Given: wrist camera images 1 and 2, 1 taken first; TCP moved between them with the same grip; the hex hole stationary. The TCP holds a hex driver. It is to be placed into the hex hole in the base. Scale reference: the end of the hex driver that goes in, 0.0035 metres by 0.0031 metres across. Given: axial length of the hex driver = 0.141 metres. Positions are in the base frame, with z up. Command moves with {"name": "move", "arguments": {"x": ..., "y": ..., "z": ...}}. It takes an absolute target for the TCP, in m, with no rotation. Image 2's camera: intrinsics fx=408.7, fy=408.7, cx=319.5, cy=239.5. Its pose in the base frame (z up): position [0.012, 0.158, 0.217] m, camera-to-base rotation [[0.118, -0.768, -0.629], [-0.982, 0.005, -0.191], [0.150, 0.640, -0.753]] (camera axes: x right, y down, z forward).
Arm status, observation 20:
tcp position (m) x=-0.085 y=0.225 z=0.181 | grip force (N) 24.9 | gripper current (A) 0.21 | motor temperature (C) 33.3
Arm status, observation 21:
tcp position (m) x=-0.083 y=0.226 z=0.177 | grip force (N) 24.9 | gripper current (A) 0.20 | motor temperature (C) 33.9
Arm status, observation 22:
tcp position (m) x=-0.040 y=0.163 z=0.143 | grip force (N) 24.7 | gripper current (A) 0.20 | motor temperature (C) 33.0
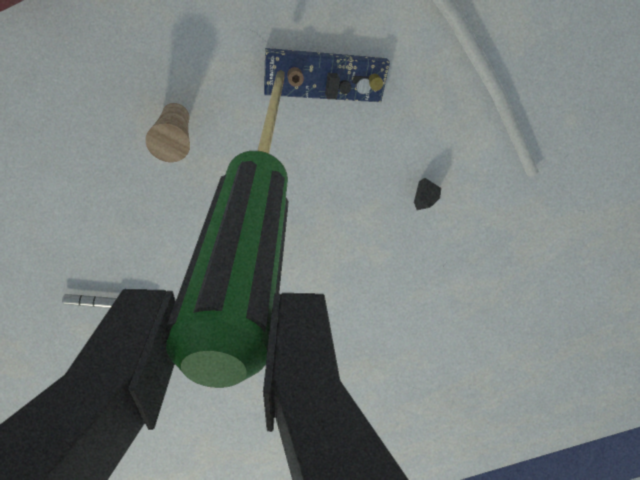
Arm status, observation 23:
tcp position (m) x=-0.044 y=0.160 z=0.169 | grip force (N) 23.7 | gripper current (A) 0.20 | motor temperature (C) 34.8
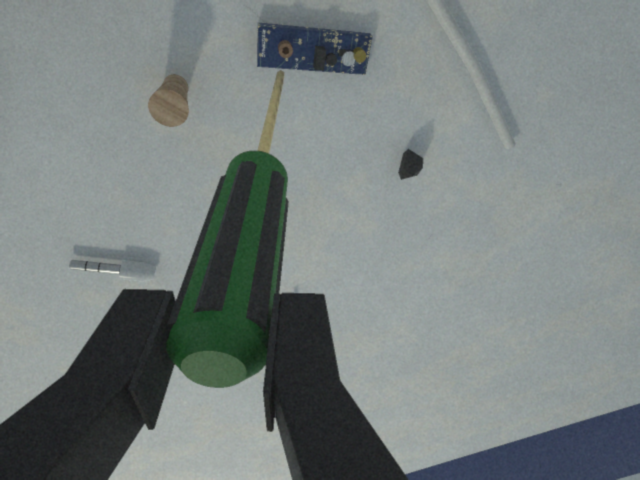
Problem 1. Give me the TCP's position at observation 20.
x=-0.085 y=0.225 z=0.181

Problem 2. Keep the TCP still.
{"name": "move", "arguments": {"x": -0.044, "y": 0.160, "z": 0.169}}

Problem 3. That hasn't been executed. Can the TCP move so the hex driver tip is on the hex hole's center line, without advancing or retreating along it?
{"name": "move", "arguments": {"x": -0.042, "y": 0.156, "z": 0.169}}
